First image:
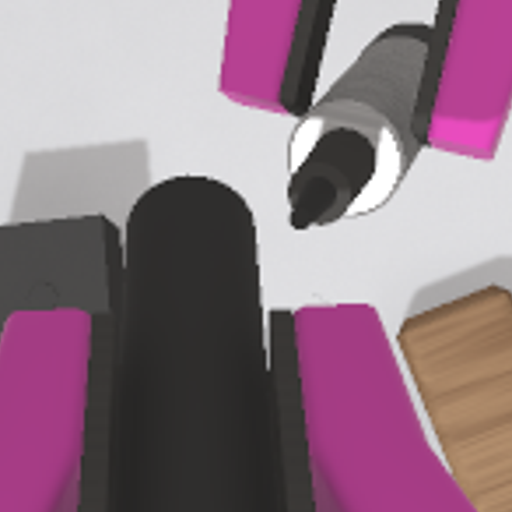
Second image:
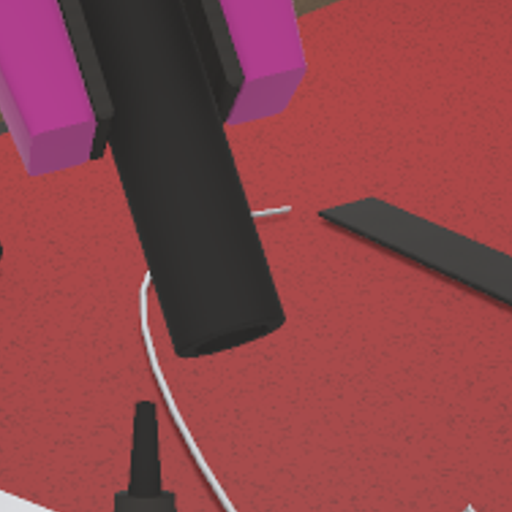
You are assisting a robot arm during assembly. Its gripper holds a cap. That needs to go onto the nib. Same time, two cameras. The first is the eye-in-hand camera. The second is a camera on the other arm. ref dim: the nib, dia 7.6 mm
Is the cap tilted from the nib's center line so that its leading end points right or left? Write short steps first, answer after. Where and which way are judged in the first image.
Leading end at x=190, y=231
30 mm back along its center line: x=194, y=420
If it were straight, that would be at x=95, y=330
The difference has a component of 91.9 px right
At about 11.72 px/mm, that's 91.9 / 11.72 = 7.8 mm
Its tail end leans asin(7.8 / 30) = 15° that way, so its leading end points left
Answer: left

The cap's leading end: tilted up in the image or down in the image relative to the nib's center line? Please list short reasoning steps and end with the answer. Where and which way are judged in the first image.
Leading end at x=190, y=231
30 mm back along its center line: x=194, y=420
If it were straight, that would be at x=95, y=330
The difference has a component of 89.2 px down in the image
At about 11.63 px/mm, that's 89.2 / 11.63 = 7.7 mm
Its tail end leans asin(7.7 / 30) = 15° that way, so its leading end points up in the image
Answer: up
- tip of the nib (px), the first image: x=299, y=219
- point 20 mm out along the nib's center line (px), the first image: x=255, y=278
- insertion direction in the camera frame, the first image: [0.27, -0.17, 0.95]
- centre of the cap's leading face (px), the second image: x=231, y=339
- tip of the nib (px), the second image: x=145, y=402
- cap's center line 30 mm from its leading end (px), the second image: x=150, y=88
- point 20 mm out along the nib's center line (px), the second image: x=146, y=217
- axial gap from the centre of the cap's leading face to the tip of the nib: 6.9 mm
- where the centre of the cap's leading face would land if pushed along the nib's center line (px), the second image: x=230, y=401
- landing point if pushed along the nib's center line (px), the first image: x=208, y=212
